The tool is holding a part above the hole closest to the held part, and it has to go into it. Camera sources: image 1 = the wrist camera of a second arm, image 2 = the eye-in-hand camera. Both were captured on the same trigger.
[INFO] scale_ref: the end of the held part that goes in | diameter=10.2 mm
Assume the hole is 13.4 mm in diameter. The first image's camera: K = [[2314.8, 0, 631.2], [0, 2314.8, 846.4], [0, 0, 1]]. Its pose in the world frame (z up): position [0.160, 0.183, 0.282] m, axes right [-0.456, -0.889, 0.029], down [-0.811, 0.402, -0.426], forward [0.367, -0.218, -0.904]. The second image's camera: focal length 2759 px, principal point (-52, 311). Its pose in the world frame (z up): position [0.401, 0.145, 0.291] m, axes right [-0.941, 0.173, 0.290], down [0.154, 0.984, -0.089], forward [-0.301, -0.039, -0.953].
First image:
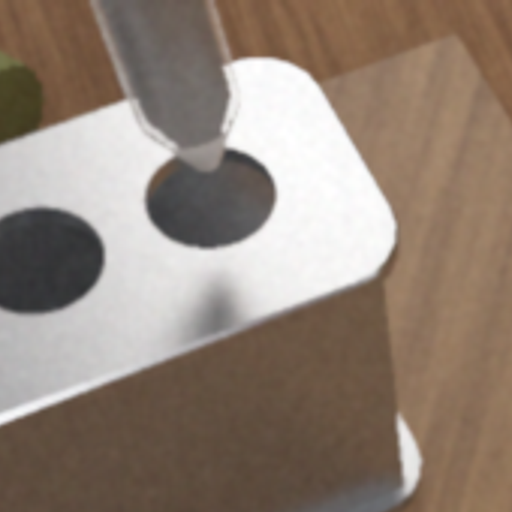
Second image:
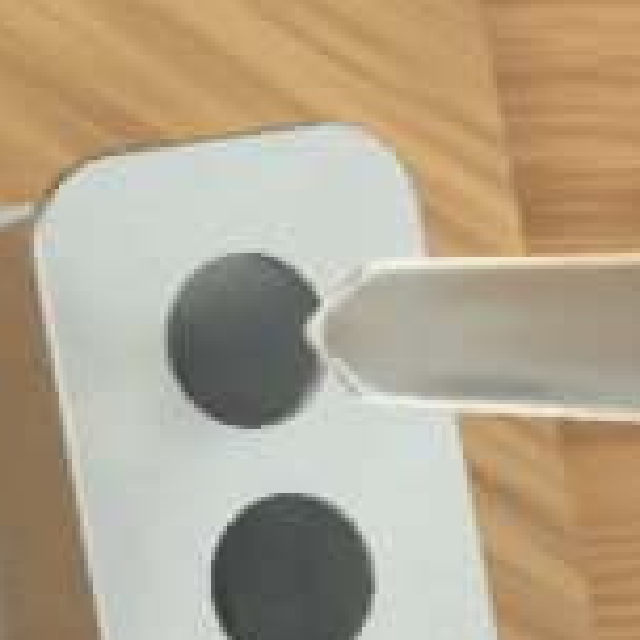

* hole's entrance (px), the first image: (211, 196)
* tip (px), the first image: (206, 160)
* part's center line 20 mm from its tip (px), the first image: (161, 26)
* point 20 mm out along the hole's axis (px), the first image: (181, 49)
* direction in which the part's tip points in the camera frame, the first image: [0.03, 0.31, 0.95]
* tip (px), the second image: (321, 330)
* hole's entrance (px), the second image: (249, 340)
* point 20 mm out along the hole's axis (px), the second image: (364, 317)
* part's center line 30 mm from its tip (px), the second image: (562, 336)
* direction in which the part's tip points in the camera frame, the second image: [-0.38, 0.00, 0.92]
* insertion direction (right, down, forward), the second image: [-0.29, 0.09, 0.95]
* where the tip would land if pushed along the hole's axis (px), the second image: (278, 339)
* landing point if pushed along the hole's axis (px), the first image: (217, 214)

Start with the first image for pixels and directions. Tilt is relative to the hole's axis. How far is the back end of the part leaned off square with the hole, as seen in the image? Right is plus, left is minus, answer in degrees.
-4.8°

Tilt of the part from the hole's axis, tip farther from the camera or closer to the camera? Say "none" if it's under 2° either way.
farther

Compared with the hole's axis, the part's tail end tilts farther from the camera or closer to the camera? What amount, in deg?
closer, 6.1°

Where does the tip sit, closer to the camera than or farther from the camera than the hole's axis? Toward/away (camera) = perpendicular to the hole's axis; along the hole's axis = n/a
closer

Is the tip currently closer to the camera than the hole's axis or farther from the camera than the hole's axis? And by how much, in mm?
closer, 2.4 mm
